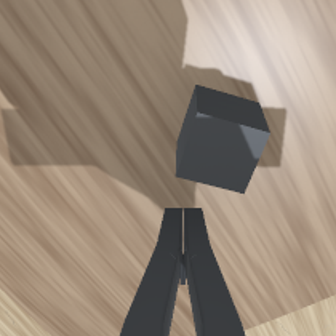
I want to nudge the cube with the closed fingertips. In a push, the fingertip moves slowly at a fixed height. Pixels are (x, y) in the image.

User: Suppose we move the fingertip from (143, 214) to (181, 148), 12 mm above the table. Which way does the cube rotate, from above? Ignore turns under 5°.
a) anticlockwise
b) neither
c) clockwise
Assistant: c
